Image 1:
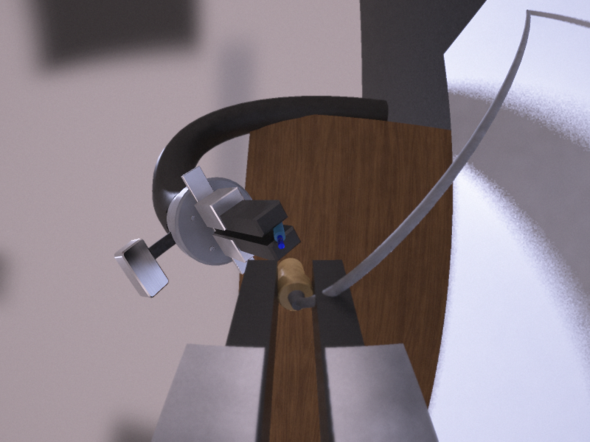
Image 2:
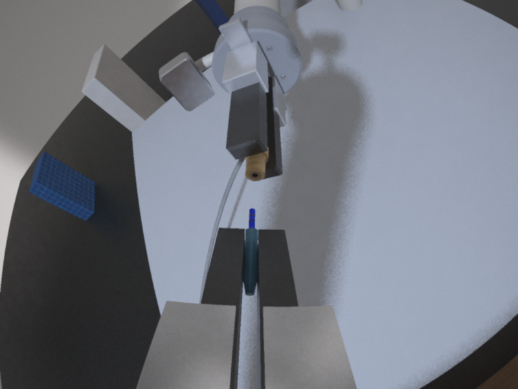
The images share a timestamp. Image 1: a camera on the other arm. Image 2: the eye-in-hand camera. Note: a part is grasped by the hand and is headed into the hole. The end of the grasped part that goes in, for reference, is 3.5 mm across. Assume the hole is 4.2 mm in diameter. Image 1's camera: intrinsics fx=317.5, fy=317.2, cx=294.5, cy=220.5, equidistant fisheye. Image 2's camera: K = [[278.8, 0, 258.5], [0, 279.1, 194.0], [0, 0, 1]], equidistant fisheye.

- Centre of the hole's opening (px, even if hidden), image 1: (289, 269)
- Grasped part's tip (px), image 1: (281, 246)
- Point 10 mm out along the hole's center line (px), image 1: (287, 259)
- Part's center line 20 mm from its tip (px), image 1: (279, 233)
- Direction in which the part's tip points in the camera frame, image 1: [0.11, 0.34, -0.94]
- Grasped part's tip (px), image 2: (252, 209)
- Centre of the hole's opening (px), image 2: (255, 175)
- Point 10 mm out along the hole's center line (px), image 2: (254, 187)
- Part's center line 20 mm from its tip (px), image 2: (251, 240)
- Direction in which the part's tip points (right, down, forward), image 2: [0.01, -0.80, 0.60]
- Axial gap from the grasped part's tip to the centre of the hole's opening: 27.1 mm
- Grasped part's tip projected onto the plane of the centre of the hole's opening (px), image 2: (255, 173)
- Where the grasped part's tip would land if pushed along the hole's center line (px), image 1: (286, 270)
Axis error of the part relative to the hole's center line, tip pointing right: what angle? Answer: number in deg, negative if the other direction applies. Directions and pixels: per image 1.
-1
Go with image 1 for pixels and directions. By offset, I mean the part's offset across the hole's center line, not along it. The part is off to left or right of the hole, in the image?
Left
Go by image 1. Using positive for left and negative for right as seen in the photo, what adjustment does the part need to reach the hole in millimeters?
-1.9 mm
